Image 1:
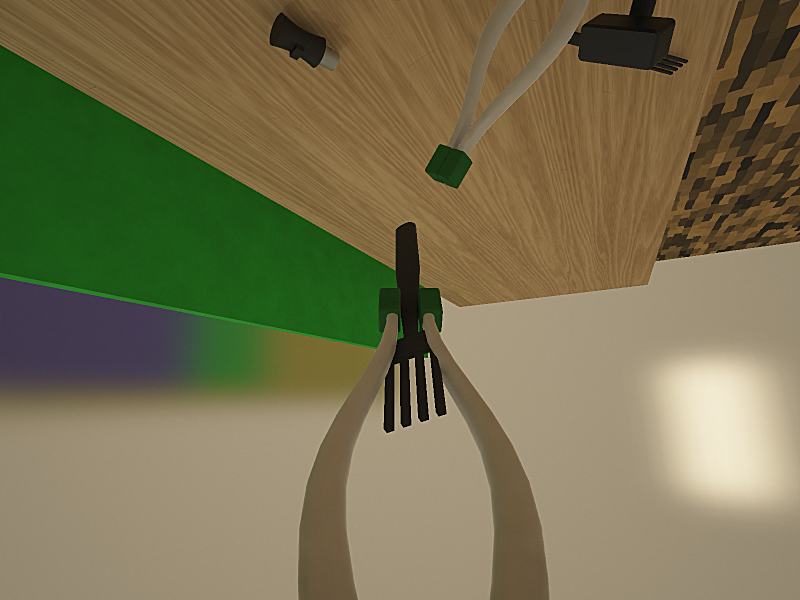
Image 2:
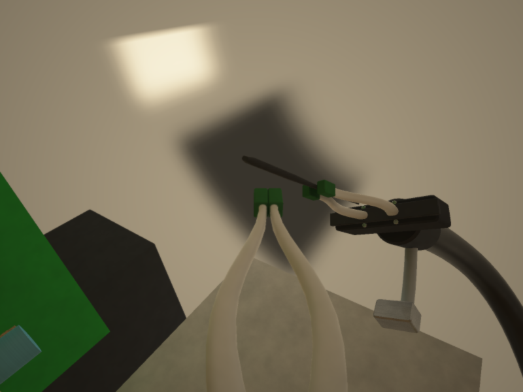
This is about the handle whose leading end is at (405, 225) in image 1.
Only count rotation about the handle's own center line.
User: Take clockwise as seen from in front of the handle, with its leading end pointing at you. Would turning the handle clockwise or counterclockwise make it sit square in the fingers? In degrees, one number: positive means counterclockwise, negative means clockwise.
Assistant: +26

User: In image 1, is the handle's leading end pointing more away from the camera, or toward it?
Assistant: away

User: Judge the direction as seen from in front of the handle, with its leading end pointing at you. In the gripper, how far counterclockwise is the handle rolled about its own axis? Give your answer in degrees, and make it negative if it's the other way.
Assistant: -26

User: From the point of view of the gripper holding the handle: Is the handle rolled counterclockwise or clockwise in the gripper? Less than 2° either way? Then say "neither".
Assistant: counterclockwise

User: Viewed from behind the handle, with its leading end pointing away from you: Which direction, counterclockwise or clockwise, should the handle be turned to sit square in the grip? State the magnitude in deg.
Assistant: clockwise, 26°
